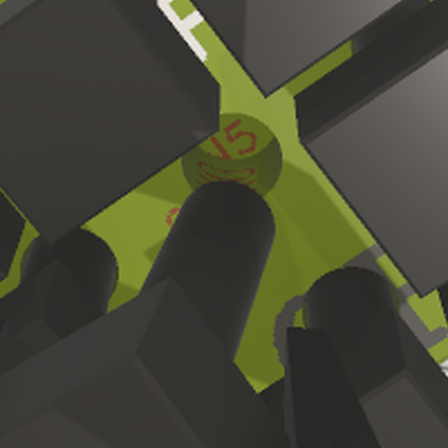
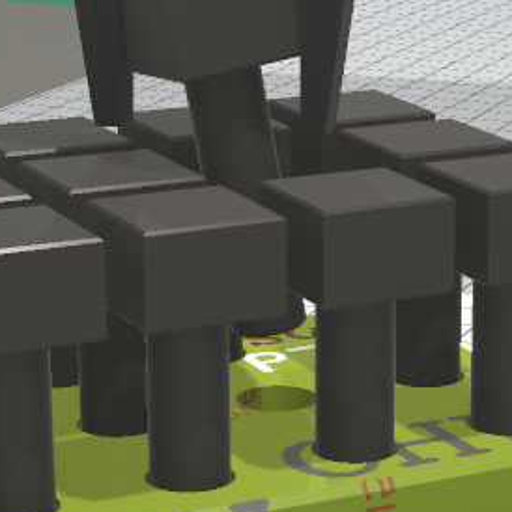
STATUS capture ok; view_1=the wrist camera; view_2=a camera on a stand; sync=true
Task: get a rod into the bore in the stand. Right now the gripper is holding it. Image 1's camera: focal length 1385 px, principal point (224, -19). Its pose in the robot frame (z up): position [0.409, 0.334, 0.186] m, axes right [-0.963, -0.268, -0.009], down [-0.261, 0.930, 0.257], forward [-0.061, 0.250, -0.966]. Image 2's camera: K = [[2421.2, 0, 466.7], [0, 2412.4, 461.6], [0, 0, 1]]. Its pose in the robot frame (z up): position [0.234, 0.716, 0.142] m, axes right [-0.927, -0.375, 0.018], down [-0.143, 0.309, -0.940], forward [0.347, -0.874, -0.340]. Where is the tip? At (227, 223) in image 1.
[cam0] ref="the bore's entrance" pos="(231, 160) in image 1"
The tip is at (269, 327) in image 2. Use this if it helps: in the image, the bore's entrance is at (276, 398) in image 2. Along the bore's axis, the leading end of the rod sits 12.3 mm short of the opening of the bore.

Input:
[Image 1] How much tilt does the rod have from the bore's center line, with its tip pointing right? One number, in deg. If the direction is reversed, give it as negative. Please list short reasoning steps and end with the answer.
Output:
Tip at (227, 223)
30 mm back along its center line: (173, 355)
If it were straight, that would be at (225, 356)
The difference has a component of 52.8 px left
At about 10.35 px/mm, that's 52.8 / 10.35 = 5.1 mm
Its rear end leans asin(5.1 / 30) = 10° that way, so its tip points right
So: 10

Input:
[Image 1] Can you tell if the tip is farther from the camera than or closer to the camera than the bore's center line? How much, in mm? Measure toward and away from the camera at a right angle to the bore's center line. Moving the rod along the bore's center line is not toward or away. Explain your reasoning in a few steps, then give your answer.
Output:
Image 1: tip at (227, 223), bore at (231, 160)
Image 2: tip at (269, 327), bore at (276, 398)
Let g be the gap along the axis, d the offset away from image 1's camera, and s the offset to the right in image 1
s ≈ -0.4 mm
In image 1 it looks 7.4 mm out along the axis: 0.38 g + 0.93 d = 7.4
In image 2 it looks 10.8 mm out along the axis: 0.95 g - 0.31 d - 0.06 s = 10.8
Solving: g = 12.3 mm, d = 2.9 mm
So: Farther, 2.9 mm

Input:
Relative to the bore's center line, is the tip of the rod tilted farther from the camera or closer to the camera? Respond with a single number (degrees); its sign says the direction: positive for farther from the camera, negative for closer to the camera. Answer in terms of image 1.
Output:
0
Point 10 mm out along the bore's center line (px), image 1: (231, 192)
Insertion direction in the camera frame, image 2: [-0.02, 0.94, 0.34]
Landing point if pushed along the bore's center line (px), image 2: (270, 404)
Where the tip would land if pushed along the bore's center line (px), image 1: (228, 182)

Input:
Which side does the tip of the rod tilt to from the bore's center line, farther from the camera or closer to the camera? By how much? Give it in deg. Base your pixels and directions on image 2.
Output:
Closer, 1 degree

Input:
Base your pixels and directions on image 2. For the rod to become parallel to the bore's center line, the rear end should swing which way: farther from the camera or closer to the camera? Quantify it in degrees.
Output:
Closer, 1 degree
